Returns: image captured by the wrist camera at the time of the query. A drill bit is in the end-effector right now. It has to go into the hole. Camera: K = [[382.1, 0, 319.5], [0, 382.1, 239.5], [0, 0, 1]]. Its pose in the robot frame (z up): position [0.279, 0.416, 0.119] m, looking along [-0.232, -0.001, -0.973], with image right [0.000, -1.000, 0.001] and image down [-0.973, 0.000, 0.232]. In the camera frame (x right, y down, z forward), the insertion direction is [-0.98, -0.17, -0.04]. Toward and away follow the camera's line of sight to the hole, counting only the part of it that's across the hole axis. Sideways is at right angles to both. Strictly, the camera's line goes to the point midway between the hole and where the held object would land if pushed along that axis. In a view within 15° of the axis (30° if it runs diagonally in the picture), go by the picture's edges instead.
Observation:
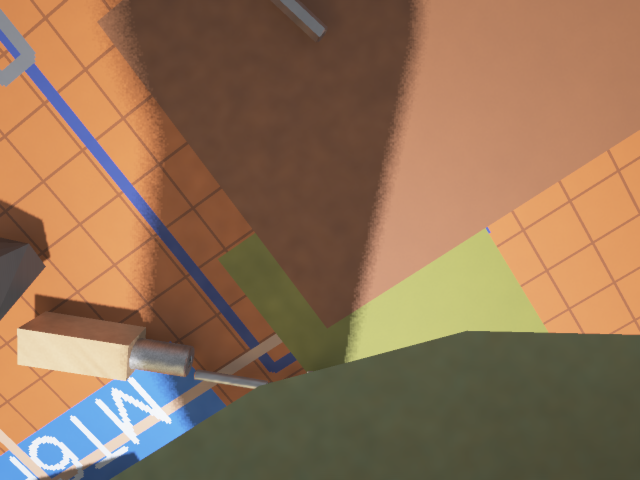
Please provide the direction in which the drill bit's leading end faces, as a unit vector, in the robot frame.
[0.18, 0.98, -0.01]

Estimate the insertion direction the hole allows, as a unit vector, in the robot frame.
[0.17, 0.98, 0.00]

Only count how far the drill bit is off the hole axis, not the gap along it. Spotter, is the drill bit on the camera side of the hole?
No

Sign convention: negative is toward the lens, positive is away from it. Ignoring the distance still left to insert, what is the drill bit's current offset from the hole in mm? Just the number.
6

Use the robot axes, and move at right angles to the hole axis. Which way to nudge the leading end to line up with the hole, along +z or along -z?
+z

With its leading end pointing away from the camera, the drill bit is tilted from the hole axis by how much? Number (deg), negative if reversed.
0

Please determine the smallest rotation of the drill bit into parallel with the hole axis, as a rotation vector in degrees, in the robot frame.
[0, 0, 0]

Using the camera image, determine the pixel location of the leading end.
[195, 374]

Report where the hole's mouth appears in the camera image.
[190, 361]

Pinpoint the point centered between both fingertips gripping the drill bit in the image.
[321, 389]

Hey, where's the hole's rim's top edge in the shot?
[191, 356]

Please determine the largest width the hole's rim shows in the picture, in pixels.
11 px

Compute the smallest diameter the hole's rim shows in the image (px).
2 px

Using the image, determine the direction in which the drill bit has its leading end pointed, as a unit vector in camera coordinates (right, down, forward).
[-0.98, -0.17, -0.03]

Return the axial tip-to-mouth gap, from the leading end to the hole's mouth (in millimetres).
1 mm

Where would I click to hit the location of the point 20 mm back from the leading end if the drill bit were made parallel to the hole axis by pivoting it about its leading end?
[253, 383]

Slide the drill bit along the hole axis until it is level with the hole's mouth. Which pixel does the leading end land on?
[191, 373]
